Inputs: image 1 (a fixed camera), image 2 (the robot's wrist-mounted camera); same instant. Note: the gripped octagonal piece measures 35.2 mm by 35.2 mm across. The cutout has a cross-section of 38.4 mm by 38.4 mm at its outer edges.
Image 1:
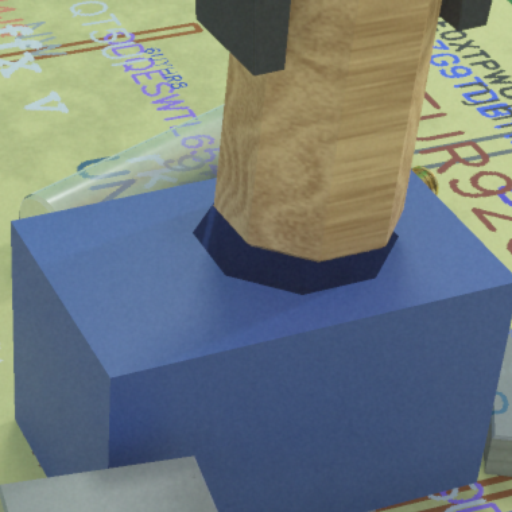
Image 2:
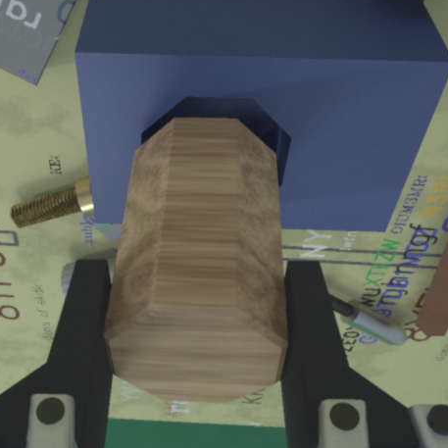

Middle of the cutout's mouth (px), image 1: (295, 234)
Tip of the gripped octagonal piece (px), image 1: (307, 213)
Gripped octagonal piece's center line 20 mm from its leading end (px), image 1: (320, 124)
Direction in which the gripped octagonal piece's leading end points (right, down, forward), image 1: [-0.02, 0.76, 0.65]
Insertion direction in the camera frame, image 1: [0.01, 0.74, 0.67]
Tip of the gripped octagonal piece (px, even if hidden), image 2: (204, 171)
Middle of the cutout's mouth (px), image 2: (213, 160)
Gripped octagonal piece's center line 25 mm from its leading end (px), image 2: (200, 242)
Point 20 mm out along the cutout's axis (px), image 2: (215, 212)
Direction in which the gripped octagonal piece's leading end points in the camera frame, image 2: [0.08, -0.76, 0.64]
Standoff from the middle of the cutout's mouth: 4 mm
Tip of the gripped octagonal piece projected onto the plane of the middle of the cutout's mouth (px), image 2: (204, 160)
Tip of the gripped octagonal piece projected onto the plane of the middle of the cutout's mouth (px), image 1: (305, 231)
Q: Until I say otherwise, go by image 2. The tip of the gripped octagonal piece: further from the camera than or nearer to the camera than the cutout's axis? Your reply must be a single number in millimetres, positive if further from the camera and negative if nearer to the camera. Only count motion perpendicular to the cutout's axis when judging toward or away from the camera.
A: 0
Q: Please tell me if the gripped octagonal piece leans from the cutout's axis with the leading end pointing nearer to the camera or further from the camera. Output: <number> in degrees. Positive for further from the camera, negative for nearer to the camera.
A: -1
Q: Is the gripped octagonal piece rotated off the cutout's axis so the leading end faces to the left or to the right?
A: Right
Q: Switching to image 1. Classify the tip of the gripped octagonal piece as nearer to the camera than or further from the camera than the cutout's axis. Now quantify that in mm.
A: 1 mm further
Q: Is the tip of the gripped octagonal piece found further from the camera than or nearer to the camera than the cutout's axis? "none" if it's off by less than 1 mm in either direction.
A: Further
